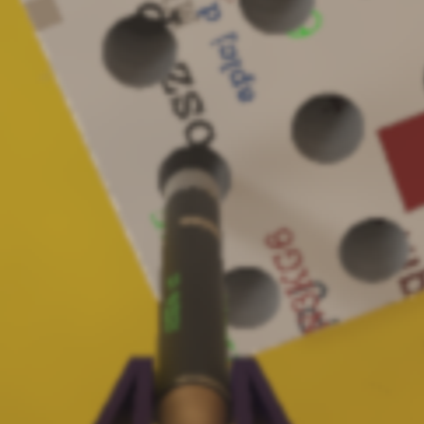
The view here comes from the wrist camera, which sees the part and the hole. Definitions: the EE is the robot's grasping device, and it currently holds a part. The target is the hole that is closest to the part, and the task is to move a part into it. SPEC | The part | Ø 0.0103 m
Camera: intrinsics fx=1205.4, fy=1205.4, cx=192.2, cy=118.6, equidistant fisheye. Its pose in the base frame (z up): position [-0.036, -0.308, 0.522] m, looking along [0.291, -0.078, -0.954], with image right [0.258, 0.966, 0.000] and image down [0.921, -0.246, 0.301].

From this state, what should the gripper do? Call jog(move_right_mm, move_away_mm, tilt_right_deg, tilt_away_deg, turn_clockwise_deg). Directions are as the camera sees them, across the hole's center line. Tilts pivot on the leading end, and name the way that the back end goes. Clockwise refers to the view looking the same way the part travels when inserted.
jog(0.6, -0.4, 0, 0, 0)
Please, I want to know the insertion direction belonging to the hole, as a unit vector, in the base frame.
[0.00, 0.00, -1.00]
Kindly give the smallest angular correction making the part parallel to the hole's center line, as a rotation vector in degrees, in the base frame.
[0, 0, 0]
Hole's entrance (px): (194, 179)
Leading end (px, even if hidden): (191, 193)
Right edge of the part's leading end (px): (213, 193)
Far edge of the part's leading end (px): (191, 213)
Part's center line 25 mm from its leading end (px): (191, 245)
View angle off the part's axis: 20.9 degrees
